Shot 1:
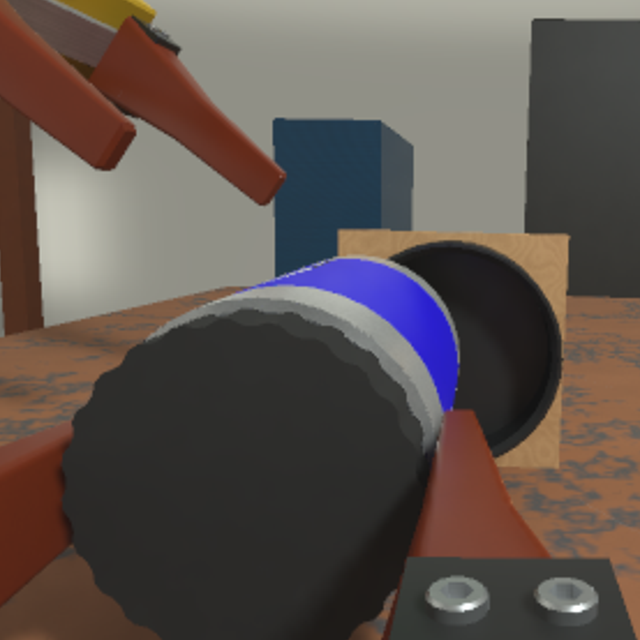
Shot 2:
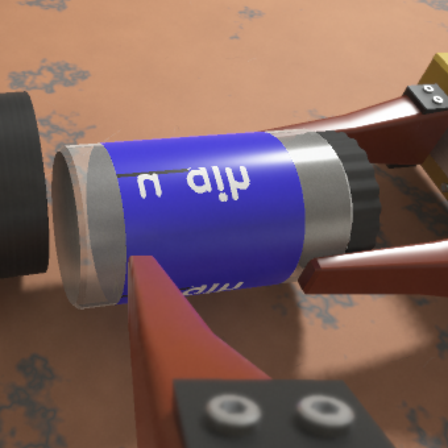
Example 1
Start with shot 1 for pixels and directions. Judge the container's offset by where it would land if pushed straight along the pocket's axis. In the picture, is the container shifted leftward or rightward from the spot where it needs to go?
It's shifted leftward.
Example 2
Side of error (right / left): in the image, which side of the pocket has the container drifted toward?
Left
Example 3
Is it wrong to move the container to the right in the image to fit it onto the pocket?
No
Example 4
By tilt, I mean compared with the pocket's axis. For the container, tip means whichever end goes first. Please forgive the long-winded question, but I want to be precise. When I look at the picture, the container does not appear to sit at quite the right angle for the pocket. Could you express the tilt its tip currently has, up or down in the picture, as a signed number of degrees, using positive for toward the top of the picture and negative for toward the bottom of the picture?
+1.7°
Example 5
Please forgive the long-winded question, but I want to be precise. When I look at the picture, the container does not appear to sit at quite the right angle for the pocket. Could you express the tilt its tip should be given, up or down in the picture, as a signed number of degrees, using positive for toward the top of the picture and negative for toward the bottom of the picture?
-1.7°
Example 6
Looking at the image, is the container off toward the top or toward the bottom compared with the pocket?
It's off toward the top of the image.
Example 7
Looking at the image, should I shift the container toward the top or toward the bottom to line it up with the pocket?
Shift it toward the bottom of the image.
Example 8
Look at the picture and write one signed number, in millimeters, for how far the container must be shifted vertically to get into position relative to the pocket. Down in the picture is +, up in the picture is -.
+2.3 mm
